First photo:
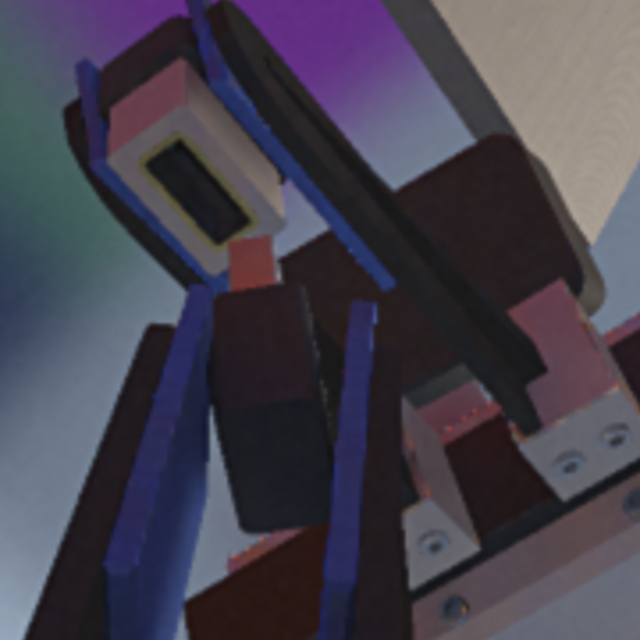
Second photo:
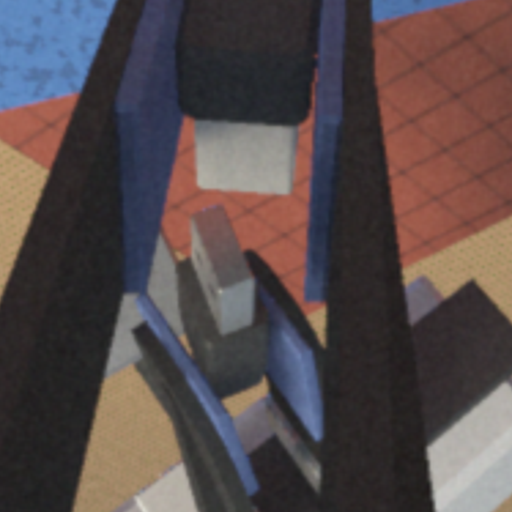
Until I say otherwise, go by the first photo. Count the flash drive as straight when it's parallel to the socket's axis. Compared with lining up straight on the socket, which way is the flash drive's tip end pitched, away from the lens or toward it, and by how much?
Away from the lens, 2°

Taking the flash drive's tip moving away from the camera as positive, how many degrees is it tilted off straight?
2°

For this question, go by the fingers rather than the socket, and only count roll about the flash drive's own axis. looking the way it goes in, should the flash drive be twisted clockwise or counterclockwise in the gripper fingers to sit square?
clockwise

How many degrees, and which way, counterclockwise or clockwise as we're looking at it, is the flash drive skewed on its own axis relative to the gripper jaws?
13 degrees counterclockwise

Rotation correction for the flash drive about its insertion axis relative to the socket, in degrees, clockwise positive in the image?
-27

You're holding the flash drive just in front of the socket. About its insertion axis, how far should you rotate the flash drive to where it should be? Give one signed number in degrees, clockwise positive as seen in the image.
-27°

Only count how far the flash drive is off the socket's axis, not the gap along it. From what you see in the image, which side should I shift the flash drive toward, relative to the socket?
The left

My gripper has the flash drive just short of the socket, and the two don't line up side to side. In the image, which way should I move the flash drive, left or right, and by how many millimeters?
Left, 5.4 mm

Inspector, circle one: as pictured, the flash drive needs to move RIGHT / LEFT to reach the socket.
Left

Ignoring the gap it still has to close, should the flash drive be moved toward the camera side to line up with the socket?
Yes

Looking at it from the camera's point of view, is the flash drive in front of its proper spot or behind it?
behind
